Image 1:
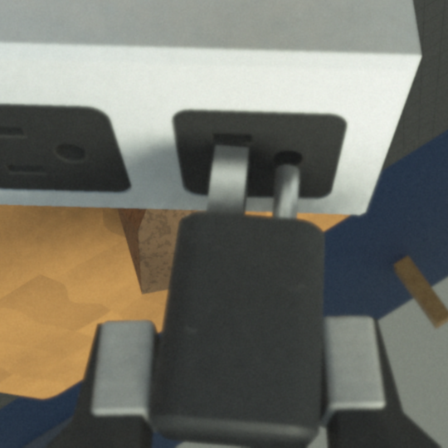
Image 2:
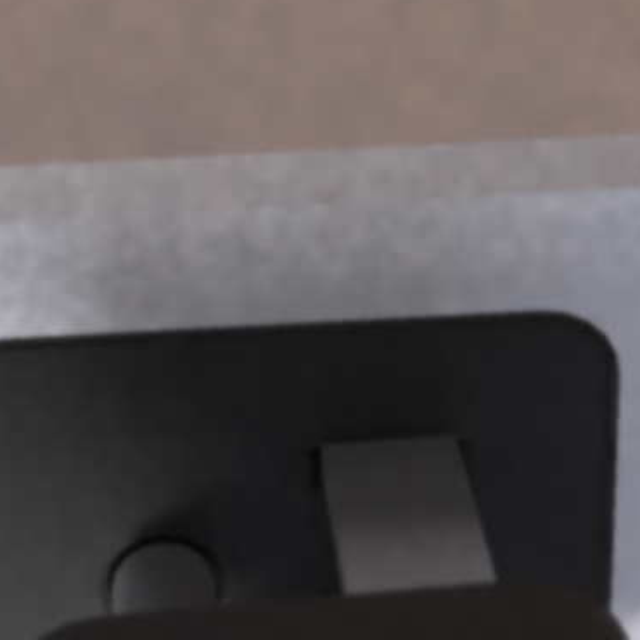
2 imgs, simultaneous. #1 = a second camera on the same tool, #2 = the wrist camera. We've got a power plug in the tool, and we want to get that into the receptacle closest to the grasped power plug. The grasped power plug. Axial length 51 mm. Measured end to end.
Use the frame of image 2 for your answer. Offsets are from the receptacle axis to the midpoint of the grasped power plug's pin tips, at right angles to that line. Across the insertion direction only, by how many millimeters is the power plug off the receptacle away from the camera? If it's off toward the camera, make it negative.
-1.5 mm
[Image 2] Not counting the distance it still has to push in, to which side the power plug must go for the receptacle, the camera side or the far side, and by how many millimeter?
To the far side, 1.5 mm.
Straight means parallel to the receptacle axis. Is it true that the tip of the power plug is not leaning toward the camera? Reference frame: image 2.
Yes
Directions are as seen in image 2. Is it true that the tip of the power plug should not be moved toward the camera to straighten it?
No
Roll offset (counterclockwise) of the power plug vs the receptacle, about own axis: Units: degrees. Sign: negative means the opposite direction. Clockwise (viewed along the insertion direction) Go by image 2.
0
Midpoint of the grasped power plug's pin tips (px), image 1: (258, 166)
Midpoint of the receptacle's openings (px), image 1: (258, 159)
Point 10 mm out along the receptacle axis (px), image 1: (257, 202)
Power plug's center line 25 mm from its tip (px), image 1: (247, 284)
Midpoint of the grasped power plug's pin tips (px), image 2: (285, 567)
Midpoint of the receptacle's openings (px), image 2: (286, 581)
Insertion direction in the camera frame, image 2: [-0.04, -0.45, 0.89]
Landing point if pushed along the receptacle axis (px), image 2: (284, 557)
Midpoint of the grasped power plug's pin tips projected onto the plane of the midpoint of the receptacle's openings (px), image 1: (258, 163)
